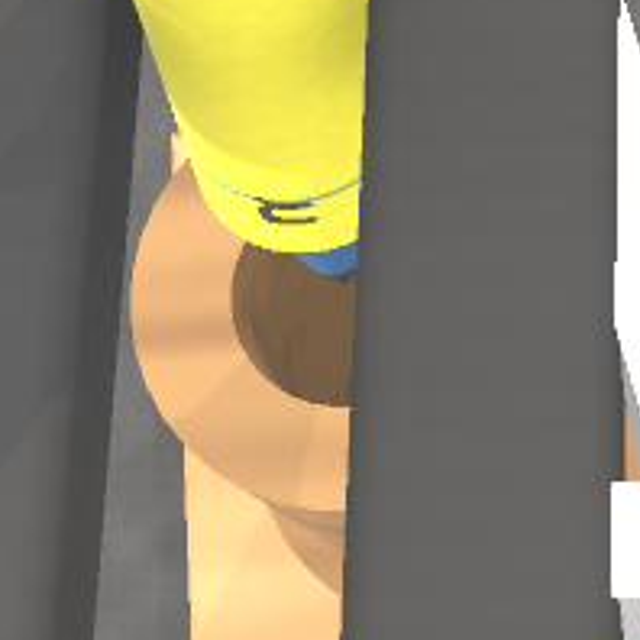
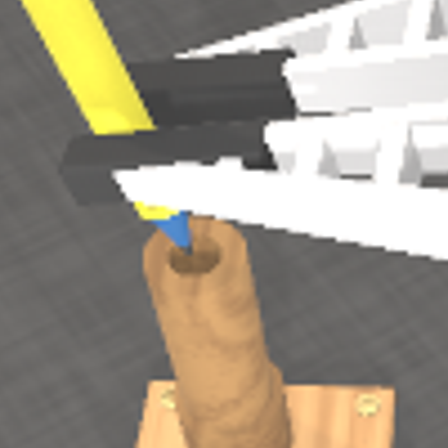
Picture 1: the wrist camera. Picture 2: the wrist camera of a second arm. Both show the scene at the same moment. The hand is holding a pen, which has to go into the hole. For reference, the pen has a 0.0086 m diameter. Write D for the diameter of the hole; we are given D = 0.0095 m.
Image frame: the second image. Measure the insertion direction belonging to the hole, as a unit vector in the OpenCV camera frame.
[-0.02, 0.54, 0.84]
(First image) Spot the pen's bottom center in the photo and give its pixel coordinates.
(342, 274)
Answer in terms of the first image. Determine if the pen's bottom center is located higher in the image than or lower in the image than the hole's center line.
higher
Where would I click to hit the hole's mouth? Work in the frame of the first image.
(343, 292)
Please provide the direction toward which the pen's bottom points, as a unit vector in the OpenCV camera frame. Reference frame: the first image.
[0.02, 0.49, 0.87]
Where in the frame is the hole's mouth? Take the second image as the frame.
(194, 255)
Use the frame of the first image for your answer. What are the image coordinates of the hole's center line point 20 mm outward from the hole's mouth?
(261, 197)
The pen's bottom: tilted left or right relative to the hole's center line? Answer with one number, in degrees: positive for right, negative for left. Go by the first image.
-2
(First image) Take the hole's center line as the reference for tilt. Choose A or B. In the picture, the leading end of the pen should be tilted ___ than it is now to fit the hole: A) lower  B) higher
B
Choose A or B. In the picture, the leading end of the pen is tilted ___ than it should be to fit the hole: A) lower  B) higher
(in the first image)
A
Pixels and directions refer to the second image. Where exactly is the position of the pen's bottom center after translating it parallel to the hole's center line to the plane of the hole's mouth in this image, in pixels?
(190, 255)
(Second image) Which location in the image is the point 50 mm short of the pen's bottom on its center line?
(62, 12)
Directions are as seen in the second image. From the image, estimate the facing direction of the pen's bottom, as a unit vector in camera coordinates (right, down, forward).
[0.19, 0.58, 0.79]
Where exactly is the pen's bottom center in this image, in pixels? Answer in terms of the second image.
(190, 254)
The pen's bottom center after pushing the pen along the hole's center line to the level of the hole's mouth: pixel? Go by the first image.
(343, 275)
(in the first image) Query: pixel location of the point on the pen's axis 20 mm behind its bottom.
(283, 62)
